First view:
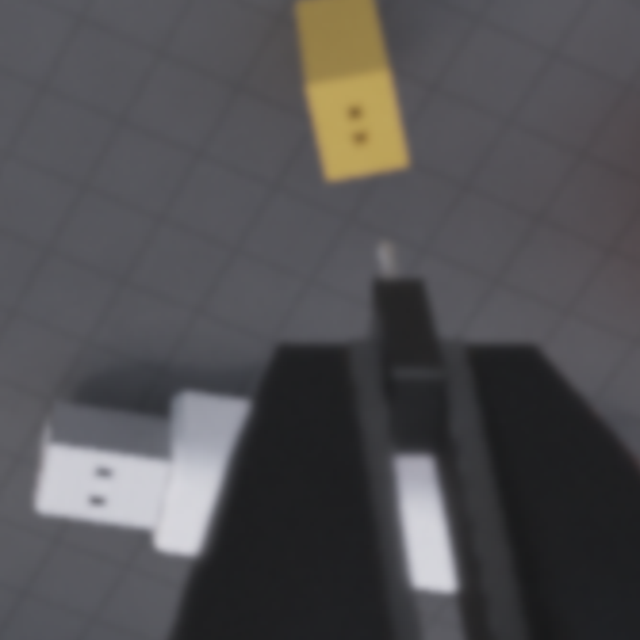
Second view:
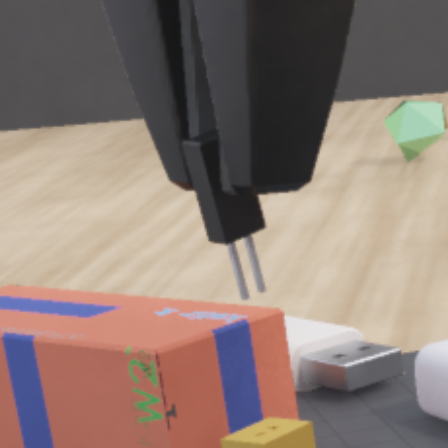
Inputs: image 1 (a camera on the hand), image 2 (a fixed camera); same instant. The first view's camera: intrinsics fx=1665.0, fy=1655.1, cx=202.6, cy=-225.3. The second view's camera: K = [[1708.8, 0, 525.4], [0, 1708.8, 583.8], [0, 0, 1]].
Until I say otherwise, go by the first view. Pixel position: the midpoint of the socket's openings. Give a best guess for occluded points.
[357, 126]

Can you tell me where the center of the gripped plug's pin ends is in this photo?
[385, 263]

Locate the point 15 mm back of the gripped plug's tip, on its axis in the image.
[408, 375]

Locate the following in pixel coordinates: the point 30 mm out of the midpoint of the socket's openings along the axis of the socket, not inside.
[401, 372]

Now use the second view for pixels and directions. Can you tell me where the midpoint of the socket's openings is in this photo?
[266, 430]

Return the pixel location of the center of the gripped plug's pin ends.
[254, 295]

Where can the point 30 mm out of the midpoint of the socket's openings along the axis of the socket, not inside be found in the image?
[230, 184]

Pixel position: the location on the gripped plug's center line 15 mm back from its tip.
[221, 173]

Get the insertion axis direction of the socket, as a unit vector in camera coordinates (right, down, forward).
[0.08, 0.92, 0.37]

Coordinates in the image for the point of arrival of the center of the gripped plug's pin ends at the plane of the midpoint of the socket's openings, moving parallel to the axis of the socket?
[273, 426]

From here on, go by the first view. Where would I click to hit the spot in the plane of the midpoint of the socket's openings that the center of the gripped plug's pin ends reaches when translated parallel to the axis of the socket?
[363, 140]

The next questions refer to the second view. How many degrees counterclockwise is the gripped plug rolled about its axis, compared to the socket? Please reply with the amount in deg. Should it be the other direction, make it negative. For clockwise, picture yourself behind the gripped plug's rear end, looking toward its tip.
-14

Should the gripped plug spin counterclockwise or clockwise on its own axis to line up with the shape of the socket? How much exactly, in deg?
Counterclockwise, 14°

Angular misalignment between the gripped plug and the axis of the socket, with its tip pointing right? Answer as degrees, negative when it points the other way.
7

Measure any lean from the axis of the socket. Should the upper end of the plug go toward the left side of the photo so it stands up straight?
No

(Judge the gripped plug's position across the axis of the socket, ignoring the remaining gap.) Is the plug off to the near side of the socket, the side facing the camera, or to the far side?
far

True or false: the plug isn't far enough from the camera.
False

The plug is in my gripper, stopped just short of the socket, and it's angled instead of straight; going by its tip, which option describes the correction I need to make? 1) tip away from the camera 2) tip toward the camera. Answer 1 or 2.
2

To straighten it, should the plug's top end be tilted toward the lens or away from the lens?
Away from the lens, 6 degrees.

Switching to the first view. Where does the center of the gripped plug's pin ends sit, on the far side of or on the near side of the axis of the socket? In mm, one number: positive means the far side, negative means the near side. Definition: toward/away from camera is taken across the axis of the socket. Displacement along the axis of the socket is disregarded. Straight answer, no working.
1
